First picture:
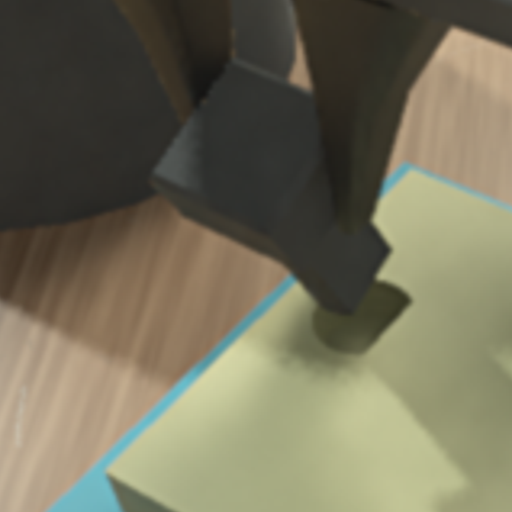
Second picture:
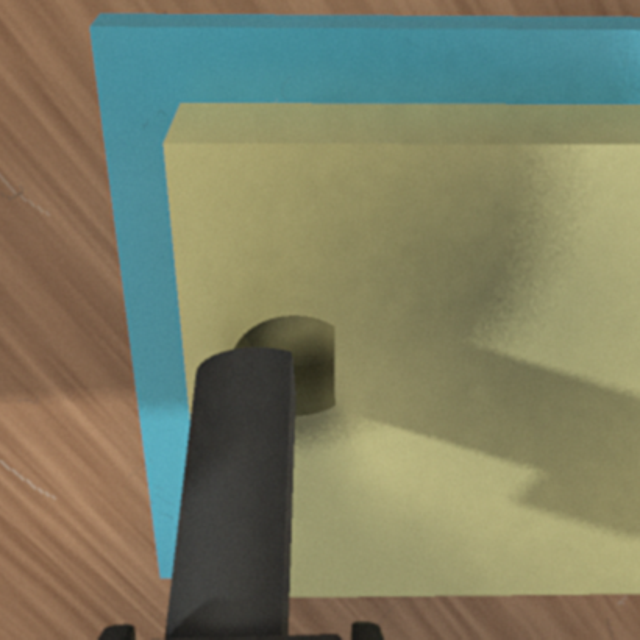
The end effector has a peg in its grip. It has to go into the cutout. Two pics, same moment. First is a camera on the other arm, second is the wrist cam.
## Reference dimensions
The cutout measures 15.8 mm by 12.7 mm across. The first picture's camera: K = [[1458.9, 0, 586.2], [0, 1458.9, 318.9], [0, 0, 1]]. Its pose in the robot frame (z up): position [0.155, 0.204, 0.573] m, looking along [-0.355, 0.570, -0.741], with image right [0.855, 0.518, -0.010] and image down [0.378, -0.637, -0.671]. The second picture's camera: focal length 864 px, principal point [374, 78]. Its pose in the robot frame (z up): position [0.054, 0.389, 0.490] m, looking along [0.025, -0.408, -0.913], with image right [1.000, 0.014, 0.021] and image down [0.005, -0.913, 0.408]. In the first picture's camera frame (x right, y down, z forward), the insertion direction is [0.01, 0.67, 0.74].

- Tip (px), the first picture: [351, 272]
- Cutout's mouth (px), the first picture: [363, 316]
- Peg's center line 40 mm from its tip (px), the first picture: [248, 142]
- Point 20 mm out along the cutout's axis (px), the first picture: [346, 221]
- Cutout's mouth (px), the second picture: [295, 367]
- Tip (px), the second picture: [258, 376]
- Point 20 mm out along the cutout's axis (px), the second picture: [282, 508]
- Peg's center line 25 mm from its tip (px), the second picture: [242, 628]
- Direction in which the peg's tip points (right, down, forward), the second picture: [-0.03, -0.71, 0.70]
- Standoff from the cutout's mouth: 4.9 mm
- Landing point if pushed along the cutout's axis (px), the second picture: [262, 347]
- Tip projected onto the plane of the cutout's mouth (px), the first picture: [355, 293]

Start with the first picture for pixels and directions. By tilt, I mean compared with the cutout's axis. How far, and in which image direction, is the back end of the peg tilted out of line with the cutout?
14° to the left

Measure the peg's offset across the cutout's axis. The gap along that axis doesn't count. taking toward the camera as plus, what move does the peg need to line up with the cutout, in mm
+4.9 mm

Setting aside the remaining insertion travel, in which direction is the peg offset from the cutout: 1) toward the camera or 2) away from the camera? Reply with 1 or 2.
2

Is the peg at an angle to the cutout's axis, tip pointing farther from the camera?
Yes

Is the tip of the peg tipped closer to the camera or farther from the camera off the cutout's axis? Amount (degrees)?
Farther, 16°

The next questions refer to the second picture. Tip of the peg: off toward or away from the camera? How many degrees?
Toward, 21°

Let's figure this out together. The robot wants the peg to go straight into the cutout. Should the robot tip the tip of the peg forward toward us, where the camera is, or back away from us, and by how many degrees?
Back away from us, 21 degrees.

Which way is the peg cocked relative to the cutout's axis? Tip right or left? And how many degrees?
Left, 4°

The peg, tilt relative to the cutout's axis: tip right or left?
Left
